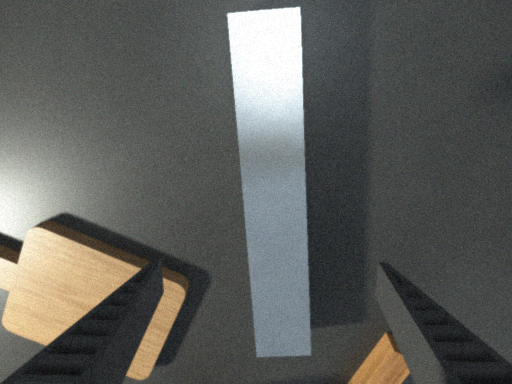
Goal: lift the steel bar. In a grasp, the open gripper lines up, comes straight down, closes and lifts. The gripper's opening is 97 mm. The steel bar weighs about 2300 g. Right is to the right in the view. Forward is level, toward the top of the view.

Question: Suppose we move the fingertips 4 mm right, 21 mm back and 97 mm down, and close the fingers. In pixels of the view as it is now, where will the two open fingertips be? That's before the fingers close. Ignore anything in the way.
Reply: [207, 232] and [342, 234]

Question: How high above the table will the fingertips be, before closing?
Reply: 18 mm

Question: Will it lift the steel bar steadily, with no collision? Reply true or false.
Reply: false
